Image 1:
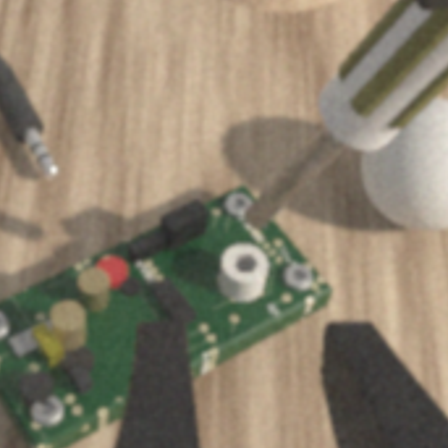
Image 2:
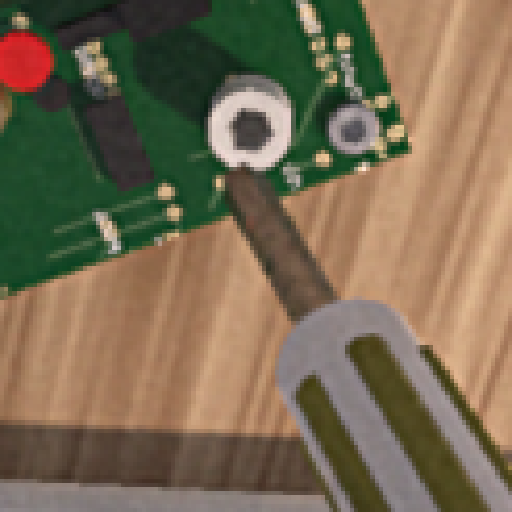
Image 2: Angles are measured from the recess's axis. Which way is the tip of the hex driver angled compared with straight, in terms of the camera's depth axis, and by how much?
Toward the camera, 10°

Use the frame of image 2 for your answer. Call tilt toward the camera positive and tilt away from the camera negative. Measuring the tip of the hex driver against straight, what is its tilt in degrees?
+10°

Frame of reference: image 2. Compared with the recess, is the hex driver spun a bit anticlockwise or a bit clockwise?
clockwise

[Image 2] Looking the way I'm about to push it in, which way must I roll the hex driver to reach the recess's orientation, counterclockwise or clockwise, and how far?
Counterclockwise, 20°.

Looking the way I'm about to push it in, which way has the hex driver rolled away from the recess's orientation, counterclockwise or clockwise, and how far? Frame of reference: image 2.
Clockwise, 20°.

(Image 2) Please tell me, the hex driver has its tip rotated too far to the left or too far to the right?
Too far to the left.

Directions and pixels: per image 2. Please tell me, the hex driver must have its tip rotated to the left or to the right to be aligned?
To the right.

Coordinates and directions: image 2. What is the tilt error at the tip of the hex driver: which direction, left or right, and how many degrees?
Left, 16°

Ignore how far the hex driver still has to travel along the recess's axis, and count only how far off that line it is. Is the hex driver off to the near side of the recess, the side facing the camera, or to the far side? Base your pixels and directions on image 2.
far
